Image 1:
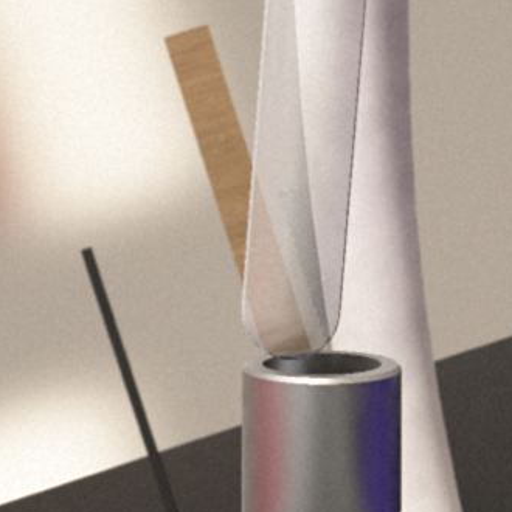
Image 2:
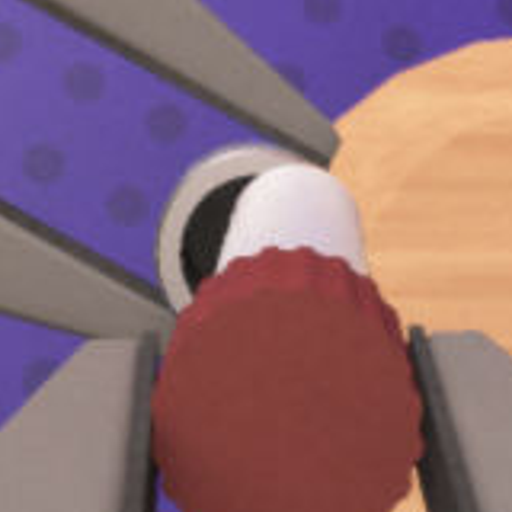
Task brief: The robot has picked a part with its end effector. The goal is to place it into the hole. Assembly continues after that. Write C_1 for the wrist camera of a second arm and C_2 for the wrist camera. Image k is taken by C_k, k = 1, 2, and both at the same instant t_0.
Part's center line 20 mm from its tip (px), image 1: x=304, y=150
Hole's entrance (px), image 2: x=256, y=252
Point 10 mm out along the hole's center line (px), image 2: x=258, y=261
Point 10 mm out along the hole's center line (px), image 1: x=322, y=258
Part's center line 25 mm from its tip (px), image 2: x=294, y=272
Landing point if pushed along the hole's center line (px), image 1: x=287, y=360
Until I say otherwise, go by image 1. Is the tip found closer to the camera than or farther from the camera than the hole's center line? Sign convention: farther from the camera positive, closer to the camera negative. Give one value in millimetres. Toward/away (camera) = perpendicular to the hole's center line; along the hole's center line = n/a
1.6
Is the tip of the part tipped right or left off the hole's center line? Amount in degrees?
5° left
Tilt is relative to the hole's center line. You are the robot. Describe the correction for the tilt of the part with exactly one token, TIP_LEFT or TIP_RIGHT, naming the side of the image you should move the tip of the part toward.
TIP_RIGHT
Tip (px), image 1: x=287, y=358
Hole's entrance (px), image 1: x=321, y=363
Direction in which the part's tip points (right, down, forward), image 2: [0.03, 0.12, 0.99]
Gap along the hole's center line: 0.2 mm
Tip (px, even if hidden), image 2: x=296, y=223
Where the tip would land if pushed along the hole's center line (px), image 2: x=296, y=223
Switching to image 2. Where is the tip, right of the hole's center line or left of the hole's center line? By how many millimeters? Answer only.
3.0 mm right
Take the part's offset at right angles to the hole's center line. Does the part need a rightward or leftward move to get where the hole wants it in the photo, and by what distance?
Leftward, 3.0 mm
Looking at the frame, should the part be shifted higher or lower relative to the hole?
Lower
